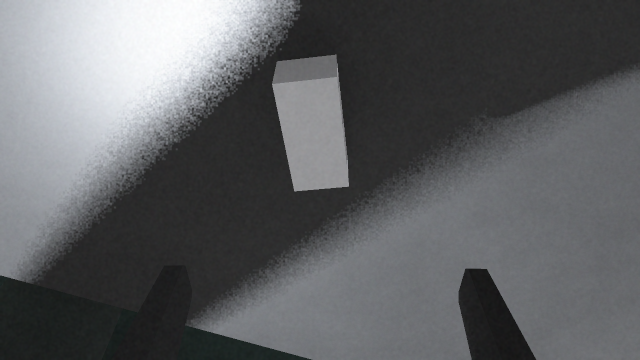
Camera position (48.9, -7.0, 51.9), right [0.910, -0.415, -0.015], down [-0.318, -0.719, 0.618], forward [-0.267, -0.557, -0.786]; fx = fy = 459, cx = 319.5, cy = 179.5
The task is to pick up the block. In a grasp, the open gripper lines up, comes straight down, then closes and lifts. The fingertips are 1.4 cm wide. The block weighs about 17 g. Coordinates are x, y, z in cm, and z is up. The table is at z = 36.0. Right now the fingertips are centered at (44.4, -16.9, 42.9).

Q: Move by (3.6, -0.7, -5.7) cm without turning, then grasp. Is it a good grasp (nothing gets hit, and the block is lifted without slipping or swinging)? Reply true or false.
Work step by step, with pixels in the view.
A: Open fingertips: (311, 148) and (524, 150)
Their height above the table: 1.2 cm
Way in: a finger hits the block at (300, 170).
Answer: false

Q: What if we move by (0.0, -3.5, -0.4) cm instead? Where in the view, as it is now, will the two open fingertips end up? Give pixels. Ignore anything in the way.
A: (248, 328) and (483, 331)

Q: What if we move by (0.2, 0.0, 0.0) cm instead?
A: (193, 276) and (467, 279)

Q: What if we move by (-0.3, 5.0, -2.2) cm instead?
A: (96, 112) and (388, 114)
